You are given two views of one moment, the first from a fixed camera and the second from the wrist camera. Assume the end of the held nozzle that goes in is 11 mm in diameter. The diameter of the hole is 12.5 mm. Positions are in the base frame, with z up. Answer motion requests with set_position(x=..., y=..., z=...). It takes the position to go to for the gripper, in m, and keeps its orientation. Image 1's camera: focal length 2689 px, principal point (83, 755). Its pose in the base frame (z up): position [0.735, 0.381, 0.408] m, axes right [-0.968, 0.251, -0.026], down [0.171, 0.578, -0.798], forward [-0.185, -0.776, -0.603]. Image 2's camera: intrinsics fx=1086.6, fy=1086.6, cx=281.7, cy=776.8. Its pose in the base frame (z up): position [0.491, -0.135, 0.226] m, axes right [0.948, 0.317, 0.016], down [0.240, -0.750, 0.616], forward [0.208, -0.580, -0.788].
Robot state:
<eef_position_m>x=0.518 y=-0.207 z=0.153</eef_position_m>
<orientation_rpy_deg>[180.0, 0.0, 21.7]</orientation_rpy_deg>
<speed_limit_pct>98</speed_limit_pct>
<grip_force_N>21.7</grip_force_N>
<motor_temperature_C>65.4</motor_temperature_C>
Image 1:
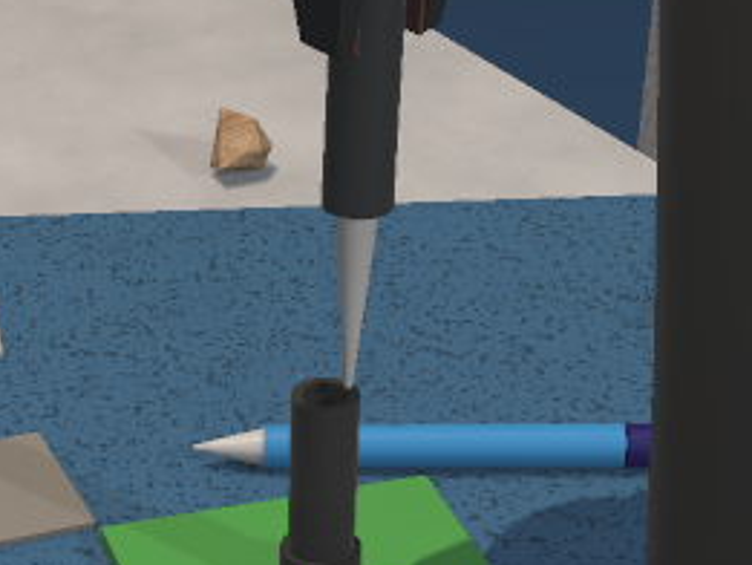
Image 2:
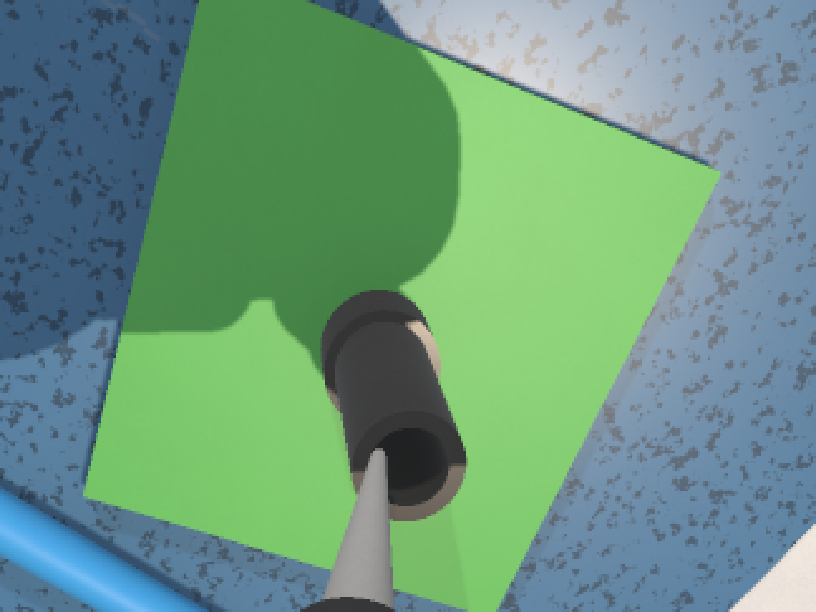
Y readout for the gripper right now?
-0.207
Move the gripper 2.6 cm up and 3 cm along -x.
set_position(x=0.488, y=-0.207, z=0.179)
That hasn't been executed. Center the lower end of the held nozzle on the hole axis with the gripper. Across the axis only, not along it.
set_position(x=0.524, y=-0.208, z=0.153)
